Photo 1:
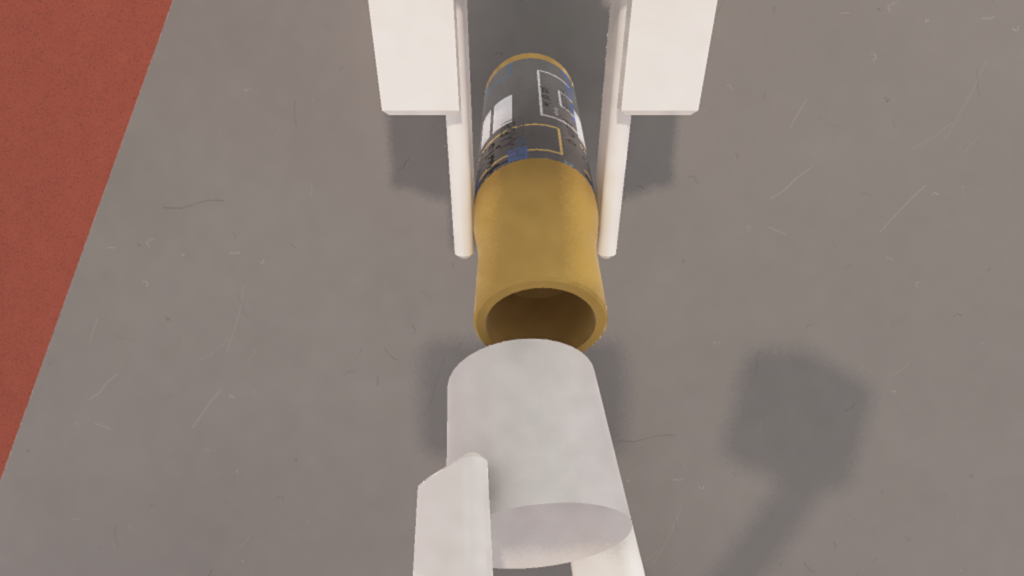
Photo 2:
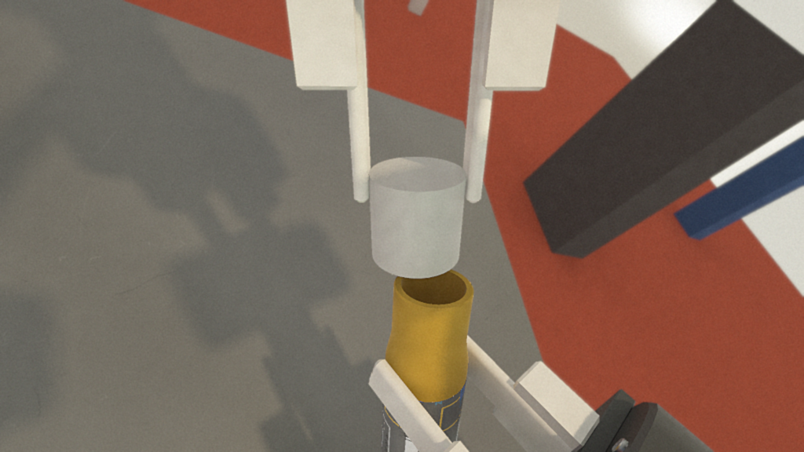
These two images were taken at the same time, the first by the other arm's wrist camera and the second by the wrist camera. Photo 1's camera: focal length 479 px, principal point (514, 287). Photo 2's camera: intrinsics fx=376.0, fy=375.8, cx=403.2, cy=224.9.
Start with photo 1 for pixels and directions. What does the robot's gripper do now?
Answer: Tilt the grasped cap's back end 5 deg left, pivoting on its leading end. Move the grasped cap 0.4 cm right and 1.2 cm to the near side. Then guide it straight on.
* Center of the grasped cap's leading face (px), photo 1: (521, 384)
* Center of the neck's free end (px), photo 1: (540, 325)
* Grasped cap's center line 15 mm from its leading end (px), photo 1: (530, 457)
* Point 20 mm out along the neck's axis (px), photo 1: (545, 426)
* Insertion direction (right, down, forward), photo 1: [0.00, -0.72, 0.69]
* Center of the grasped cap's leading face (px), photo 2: (415, 252)
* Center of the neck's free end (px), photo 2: (433, 284)
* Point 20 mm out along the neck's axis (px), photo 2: (439, 226)
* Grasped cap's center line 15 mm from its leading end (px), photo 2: (416, 212)
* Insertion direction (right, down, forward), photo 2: [-0.05, 0.91, 0.41]
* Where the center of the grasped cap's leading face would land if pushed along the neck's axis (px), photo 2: (414, 266)
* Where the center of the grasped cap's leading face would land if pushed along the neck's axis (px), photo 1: (521, 362)
